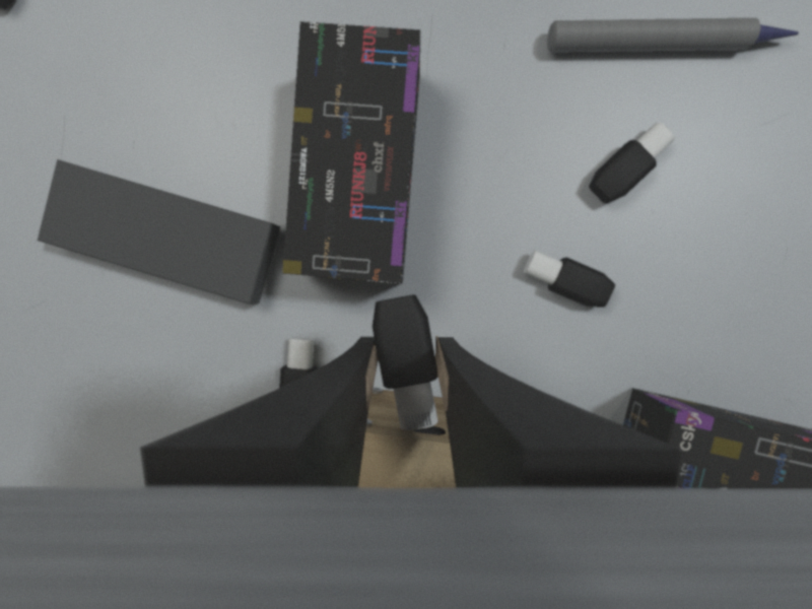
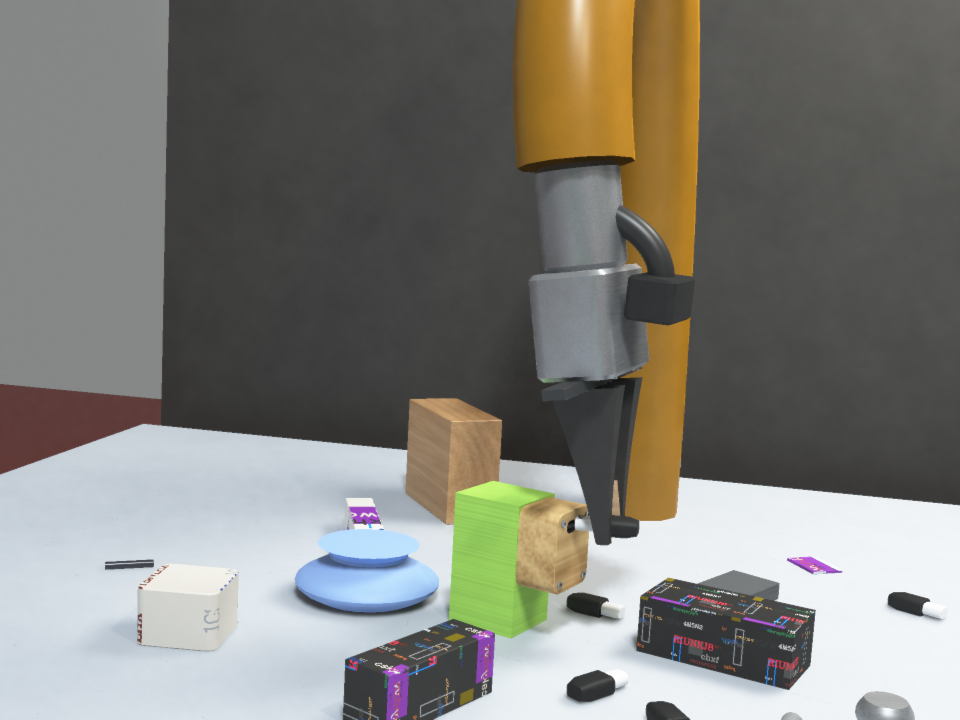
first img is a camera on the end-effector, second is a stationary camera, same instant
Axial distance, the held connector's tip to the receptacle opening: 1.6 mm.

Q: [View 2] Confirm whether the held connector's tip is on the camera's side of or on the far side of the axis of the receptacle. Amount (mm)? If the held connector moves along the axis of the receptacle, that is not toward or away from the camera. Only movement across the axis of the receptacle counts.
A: far side, 1.7 mm
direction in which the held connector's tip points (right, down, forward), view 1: [0.18, 0.98, 0.07]
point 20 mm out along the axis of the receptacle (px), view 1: (436, 356)
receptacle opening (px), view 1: (427, 429)
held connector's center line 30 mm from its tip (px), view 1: (398, 314)

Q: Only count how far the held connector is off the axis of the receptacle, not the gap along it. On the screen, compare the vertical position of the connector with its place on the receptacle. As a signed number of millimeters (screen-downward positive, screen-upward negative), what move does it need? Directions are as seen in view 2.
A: +2.5 mm
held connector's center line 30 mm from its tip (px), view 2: (630, 527)
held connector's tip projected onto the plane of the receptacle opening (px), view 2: (573, 522)
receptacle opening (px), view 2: (571, 526)

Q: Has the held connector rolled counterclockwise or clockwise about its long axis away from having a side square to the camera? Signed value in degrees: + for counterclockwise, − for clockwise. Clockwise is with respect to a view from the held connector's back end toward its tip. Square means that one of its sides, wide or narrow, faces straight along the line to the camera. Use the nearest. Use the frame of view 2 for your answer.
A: 17
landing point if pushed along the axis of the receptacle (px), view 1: (418, 430)

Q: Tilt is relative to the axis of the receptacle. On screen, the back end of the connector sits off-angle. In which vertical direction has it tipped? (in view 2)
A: Up

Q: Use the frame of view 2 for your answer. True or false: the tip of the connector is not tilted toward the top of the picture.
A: True

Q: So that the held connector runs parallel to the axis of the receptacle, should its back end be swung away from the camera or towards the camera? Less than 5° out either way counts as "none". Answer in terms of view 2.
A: towards
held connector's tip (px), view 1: (419, 424)
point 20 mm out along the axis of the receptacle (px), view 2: (603, 533)
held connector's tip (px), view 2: (576, 522)

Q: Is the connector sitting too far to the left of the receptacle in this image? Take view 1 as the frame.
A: Yes

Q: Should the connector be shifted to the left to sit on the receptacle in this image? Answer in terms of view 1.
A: No

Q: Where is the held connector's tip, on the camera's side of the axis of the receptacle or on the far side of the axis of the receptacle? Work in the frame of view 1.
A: camera's side

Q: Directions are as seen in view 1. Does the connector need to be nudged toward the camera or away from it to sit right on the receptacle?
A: Away from it
